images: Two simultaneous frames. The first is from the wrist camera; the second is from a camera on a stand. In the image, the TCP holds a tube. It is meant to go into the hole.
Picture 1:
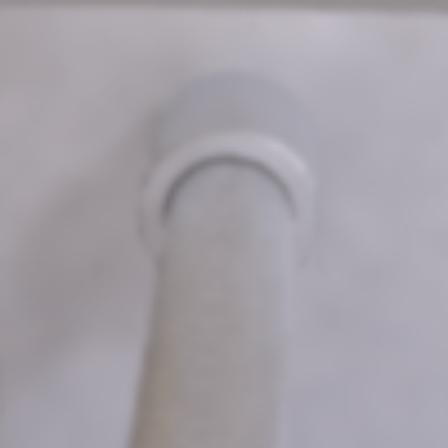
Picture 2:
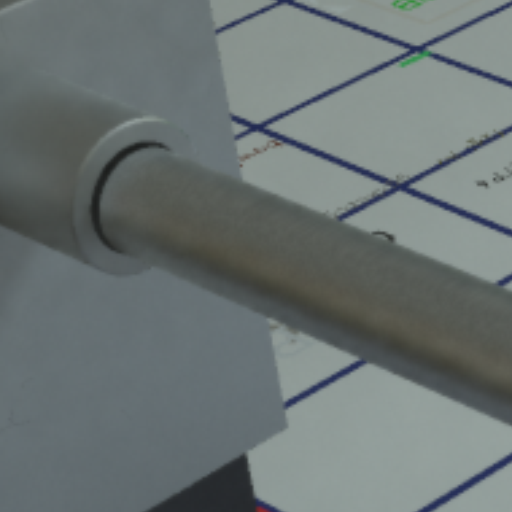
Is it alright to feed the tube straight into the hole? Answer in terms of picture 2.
Yes. It's lined up and straight, so push it straight in.
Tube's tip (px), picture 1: (229, 221)
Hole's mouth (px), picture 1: (228, 216)
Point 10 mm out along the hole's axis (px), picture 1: (225, 243)
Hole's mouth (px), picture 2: (139, 198)
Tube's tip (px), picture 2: (145, 201)
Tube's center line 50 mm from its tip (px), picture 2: (395, 308)
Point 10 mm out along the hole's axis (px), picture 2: (185, 218)
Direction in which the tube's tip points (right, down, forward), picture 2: [-0.76, -0.30, 0.58]
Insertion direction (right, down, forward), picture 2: [-0.76, -0.30, 0.58]
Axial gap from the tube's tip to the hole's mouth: 1 mm
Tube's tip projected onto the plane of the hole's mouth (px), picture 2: (140, 199)
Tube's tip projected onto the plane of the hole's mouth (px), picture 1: (230, 218)

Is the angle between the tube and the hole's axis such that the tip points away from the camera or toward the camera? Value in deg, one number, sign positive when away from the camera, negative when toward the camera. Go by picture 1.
0
